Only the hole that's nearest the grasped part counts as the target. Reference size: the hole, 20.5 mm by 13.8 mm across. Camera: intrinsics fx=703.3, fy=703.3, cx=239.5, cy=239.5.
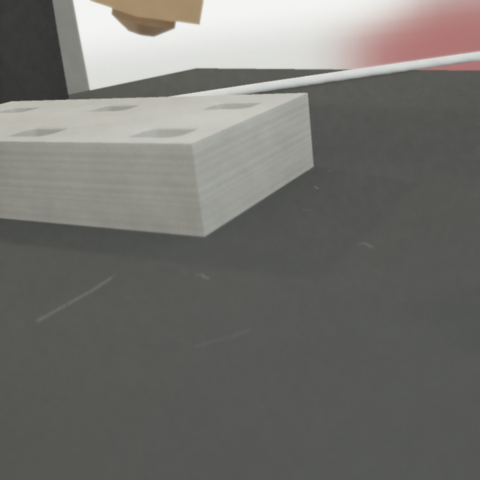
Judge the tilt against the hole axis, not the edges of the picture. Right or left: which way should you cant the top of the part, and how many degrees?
Left, 17.1 degrees
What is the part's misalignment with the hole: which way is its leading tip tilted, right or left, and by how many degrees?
Left, 17.1 degrees
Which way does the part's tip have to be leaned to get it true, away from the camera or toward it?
Toward
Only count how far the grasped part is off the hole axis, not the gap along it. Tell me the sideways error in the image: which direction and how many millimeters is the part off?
Left, 2.1 mm
